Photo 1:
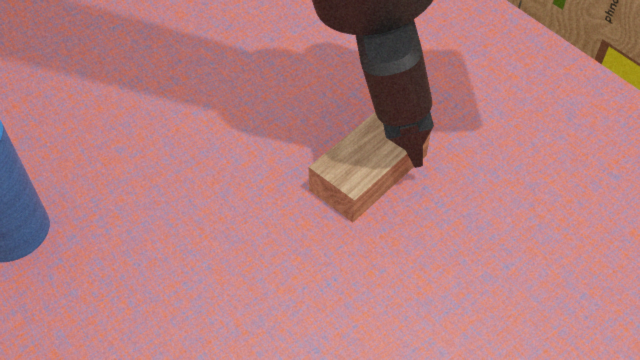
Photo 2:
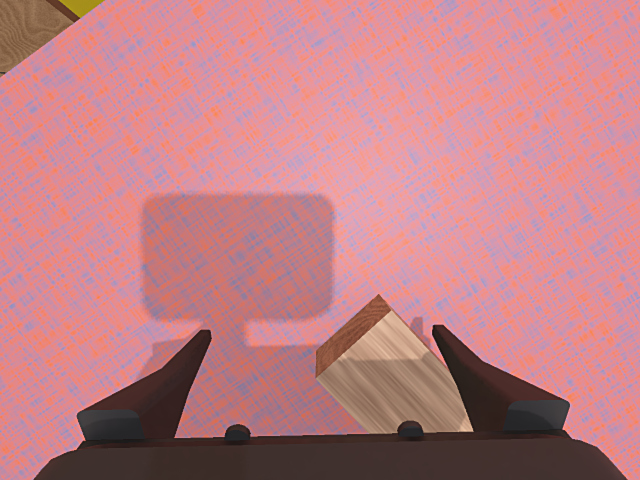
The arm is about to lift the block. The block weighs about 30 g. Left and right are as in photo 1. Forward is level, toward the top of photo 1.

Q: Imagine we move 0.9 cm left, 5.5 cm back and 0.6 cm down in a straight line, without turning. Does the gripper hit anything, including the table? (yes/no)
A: yes
